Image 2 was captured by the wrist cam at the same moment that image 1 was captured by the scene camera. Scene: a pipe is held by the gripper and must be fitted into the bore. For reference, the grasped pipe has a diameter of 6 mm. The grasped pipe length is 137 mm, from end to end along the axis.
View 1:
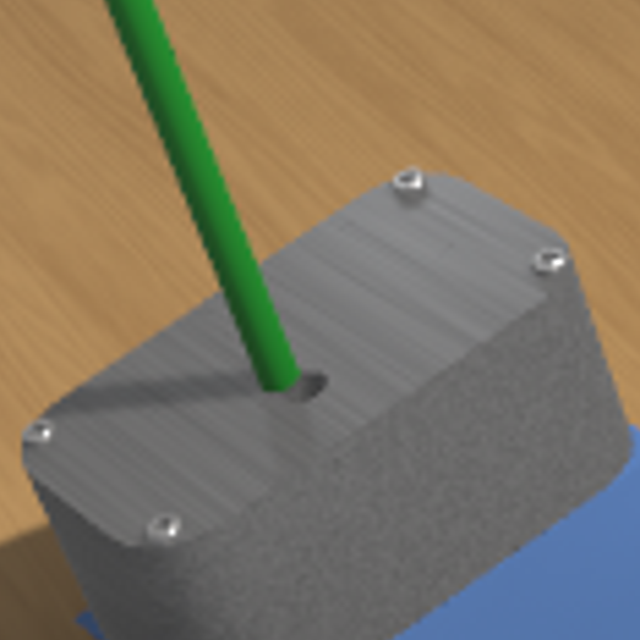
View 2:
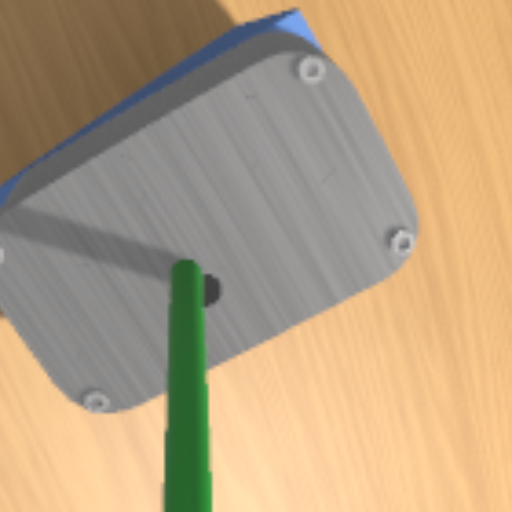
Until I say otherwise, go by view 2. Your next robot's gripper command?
Tilt the pipe's rear end 2 deg nearer to the camera, pivoting on its leading end. Shift the pipe 3.4 mm to the right and 3.6 mm further from the camera. Then slide it straight in.

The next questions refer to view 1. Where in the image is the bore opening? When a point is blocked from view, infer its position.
[304, 387]

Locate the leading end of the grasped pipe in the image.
[279, 378]

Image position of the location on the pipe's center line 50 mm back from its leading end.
[165, 93]

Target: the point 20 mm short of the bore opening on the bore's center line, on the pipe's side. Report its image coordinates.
[258, 274]

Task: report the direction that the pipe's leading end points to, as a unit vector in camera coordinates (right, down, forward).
[0.33, 0.67, 0.67]

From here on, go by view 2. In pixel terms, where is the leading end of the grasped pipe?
[185, 273]

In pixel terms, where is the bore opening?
[203, 290]

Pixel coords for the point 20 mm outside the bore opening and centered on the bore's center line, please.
[205, 335]

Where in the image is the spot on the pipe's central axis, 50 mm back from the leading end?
[187, 418]

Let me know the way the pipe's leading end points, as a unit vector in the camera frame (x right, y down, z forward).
[0.08, -0.49, 0.87]

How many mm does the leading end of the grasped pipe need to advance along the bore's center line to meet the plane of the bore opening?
0.3 mm

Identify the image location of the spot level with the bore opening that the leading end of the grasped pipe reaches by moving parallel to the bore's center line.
[185, 273]

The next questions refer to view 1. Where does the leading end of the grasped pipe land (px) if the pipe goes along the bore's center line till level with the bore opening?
[280, 379]
